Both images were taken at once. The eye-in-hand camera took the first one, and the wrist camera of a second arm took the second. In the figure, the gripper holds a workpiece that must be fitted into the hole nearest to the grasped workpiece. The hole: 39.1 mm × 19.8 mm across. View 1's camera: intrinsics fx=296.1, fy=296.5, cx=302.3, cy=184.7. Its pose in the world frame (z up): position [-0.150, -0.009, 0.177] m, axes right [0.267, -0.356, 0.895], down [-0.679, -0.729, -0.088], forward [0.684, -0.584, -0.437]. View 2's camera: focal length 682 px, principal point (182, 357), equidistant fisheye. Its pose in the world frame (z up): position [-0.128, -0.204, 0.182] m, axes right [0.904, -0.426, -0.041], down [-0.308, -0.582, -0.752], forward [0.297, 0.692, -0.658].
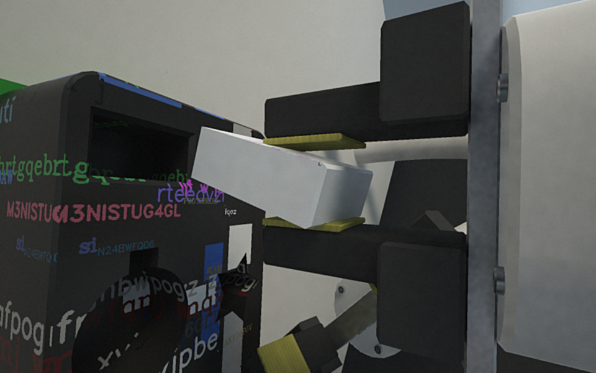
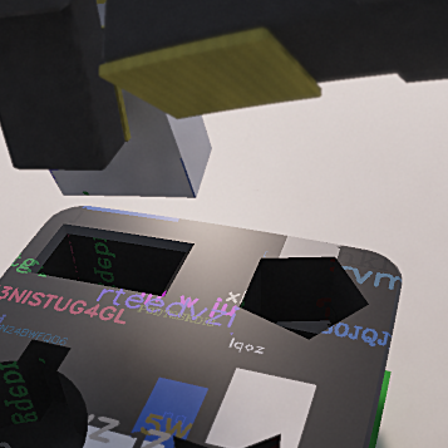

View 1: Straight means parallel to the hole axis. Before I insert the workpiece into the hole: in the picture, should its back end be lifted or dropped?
Lifted
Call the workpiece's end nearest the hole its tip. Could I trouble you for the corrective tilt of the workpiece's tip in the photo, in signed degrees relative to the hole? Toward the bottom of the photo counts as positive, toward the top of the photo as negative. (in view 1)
+15°
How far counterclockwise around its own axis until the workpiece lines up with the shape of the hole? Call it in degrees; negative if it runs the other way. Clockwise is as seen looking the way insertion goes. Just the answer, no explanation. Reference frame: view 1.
-3
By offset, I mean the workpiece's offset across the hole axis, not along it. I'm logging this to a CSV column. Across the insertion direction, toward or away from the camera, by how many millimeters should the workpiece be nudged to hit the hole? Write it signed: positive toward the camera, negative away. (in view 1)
12.5
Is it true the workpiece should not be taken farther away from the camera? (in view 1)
Yes
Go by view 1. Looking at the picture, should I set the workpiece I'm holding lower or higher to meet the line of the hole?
higher
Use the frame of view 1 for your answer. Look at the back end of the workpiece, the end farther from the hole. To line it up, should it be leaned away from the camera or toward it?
Away
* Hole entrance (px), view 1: (150, 153)
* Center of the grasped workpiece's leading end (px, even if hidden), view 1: (235, 156)
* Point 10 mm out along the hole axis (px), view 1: (169, 152)
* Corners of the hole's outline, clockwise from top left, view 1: (96, 113), (192, 137), (189, 182), (92, 175)
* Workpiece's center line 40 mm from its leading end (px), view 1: (327, 189)
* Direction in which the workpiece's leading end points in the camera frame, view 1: [-0.81, -0.29, 0.50]
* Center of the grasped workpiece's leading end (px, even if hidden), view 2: (137, 174)
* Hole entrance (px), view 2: (109, 257)
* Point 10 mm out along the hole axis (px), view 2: (104, 229)
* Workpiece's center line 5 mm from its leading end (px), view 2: (131, 160)
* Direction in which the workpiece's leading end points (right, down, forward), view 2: [0.24, 0.47, 0.85]
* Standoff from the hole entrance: 29.6 mm
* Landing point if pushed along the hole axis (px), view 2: (150, 264)
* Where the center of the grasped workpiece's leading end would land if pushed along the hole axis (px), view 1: (178, 158)
